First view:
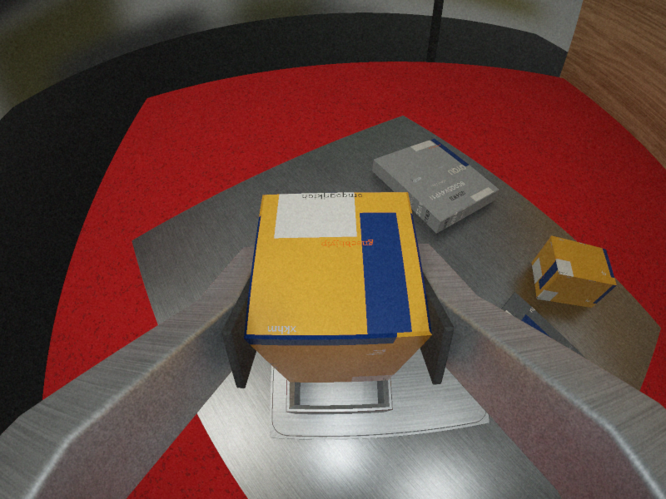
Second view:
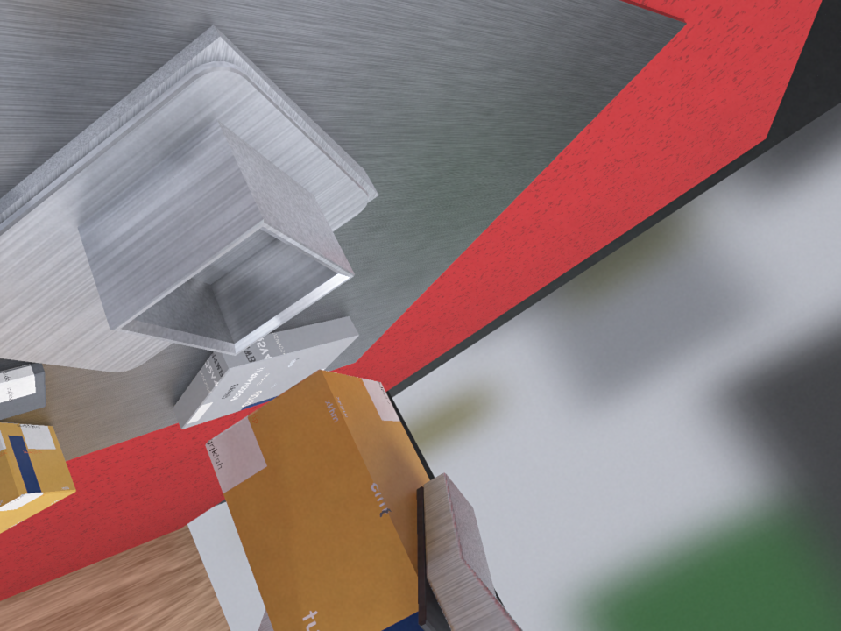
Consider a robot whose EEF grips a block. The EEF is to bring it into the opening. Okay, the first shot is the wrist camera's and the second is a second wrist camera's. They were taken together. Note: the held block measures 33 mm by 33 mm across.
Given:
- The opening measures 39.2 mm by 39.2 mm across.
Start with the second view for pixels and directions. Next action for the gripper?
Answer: Move the block 2.5 mm toward the camera. Then guide it straight in.
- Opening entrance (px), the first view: (338, 361)
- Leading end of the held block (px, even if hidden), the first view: (337, 336)
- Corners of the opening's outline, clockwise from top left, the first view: (295, 320), (379, 319), (384, 402), (293, 404)
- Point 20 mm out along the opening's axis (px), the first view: (338, 351)
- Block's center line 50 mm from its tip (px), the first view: (336, 270)
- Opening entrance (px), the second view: (247, 300)
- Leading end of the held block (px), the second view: (299, 408)
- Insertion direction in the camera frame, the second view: [-0.45, -0.83, 0.34]
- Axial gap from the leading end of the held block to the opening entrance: 32.3 mm
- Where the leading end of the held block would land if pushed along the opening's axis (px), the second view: (253, 302)
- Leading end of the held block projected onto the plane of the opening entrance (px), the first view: (338, 355)
